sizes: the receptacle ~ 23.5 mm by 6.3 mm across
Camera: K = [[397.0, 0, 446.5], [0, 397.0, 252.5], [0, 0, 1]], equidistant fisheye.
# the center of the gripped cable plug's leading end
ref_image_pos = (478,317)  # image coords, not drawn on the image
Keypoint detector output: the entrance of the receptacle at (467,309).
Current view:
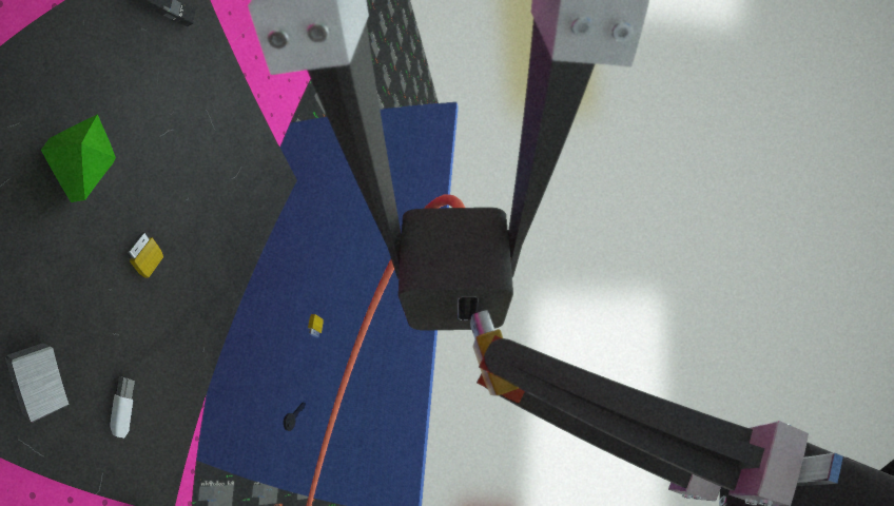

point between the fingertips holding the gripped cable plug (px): (484,361)
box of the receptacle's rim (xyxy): [458, 296, 477, 319]
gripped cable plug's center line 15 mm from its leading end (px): (491,357)
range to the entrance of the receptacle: 14.1 cm
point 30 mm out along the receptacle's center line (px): (469,393)
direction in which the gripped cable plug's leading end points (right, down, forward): [-0.30, -0.90, 0.33]
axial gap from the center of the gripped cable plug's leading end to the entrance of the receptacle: 2.4 mm
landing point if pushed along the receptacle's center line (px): (477,311)
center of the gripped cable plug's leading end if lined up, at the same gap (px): (467,315)

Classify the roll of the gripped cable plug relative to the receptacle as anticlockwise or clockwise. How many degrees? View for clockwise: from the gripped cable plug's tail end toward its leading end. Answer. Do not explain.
anticlockwise, 1.2 deg

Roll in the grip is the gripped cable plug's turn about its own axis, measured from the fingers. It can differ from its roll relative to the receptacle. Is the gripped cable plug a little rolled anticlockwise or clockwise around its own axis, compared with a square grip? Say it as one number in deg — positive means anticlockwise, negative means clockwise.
1.3

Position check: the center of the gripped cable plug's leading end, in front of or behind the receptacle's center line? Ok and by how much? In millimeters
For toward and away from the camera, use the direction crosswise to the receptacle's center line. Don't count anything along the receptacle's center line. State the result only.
behind, 2.6 mm

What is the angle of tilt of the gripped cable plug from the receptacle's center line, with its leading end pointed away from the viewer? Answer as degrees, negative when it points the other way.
-9.7

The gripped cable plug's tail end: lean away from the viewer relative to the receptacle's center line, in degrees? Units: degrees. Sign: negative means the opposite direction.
9.7

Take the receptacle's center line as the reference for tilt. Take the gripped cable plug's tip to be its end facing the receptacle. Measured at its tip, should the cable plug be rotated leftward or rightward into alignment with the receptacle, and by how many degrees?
Rightward, 16.4°
